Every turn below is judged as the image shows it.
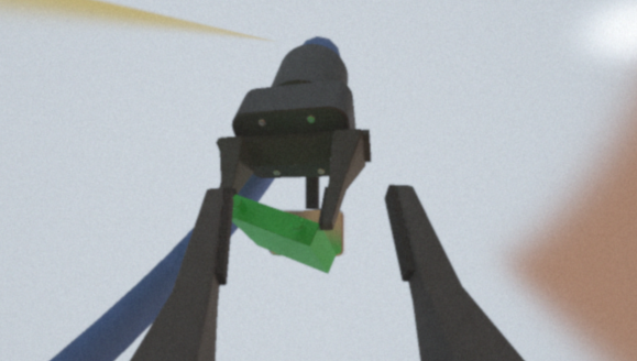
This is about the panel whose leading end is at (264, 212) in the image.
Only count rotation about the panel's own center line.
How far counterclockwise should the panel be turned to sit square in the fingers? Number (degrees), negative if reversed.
+19
